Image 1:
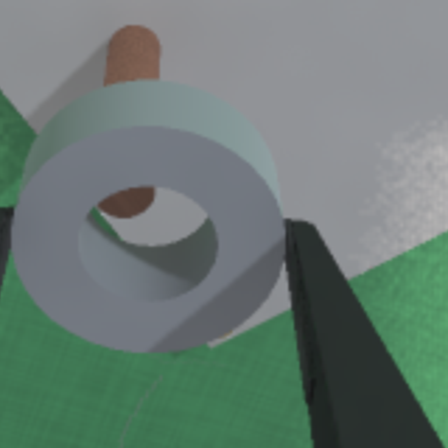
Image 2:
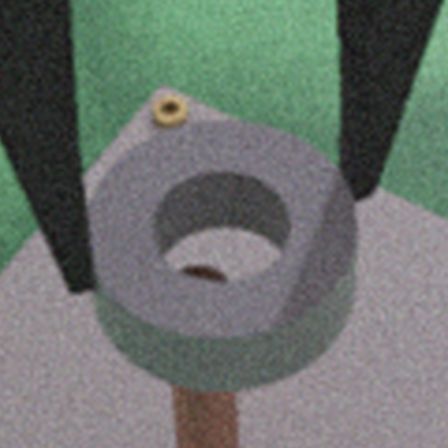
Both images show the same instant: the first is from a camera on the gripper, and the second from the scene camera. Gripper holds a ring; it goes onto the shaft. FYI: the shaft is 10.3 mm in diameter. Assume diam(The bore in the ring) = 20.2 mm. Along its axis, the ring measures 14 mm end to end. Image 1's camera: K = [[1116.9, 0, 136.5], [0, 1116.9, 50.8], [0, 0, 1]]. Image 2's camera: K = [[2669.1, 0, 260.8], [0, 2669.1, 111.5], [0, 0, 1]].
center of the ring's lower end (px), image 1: (149, 192)
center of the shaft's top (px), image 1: (122, 190)
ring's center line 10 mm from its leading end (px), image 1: (148, 229)
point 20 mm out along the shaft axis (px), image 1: (115, 269)
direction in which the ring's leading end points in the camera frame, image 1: [0.03, -0.44, 0.90]
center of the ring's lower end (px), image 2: (223, 282)
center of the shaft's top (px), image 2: (197, 292)
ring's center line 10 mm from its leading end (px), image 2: (222, 242)
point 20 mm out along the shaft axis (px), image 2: (192, 210)
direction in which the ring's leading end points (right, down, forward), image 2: [0.02, 0.64, 0.77]
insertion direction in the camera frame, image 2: [0.02, 0.64, 0.77]
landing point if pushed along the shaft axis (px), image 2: (224, 283)
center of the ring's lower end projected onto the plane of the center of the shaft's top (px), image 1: (149, 191)
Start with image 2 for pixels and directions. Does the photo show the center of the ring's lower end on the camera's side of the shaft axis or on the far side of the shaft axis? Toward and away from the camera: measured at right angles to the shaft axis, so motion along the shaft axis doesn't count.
far side
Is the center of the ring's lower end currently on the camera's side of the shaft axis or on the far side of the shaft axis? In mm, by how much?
far side, 1.4 mm
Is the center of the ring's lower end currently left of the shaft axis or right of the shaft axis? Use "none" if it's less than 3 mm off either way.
right
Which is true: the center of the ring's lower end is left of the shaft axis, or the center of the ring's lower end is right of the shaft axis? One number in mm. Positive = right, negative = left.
4.0
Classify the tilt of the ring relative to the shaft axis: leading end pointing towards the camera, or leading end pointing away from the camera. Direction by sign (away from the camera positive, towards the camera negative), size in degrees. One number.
0
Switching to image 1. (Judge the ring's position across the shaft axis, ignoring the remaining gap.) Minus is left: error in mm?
4.3 mm
